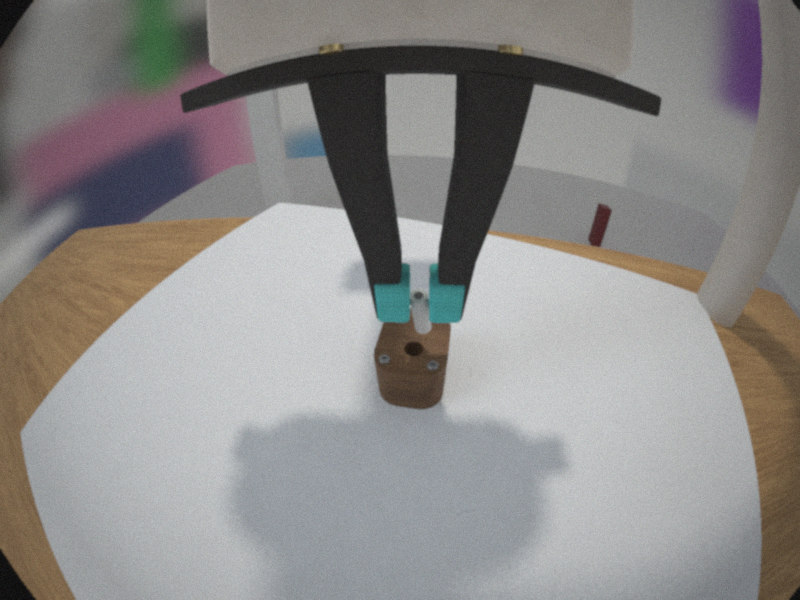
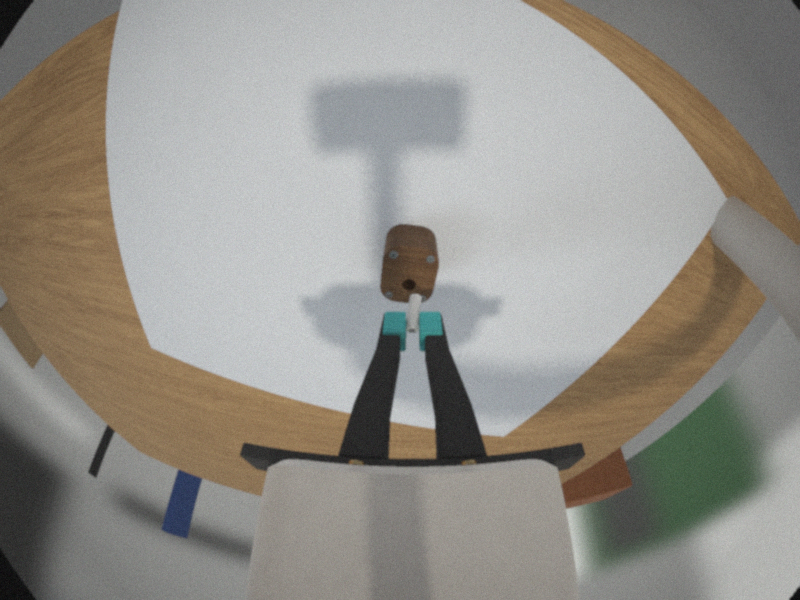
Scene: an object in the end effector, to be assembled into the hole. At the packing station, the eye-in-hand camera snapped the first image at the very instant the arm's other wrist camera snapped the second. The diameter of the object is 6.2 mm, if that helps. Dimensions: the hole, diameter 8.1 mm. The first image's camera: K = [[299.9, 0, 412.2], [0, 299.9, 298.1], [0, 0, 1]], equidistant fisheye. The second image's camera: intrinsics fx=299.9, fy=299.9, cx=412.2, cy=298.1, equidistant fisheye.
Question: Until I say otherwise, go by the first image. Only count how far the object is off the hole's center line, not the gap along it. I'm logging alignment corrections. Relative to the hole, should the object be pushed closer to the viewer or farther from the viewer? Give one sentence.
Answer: It should be pushed closer to the viewer.
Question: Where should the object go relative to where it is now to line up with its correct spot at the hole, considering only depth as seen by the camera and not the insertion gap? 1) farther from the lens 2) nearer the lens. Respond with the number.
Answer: 2
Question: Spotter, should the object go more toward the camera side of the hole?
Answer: Yes
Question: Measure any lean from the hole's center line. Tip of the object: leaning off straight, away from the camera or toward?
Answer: Away
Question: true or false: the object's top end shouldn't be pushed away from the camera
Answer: false
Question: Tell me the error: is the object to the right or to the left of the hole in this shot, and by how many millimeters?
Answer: To the right, 4 millimeters
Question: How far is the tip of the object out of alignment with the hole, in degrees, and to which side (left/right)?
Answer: 6 degrees, right
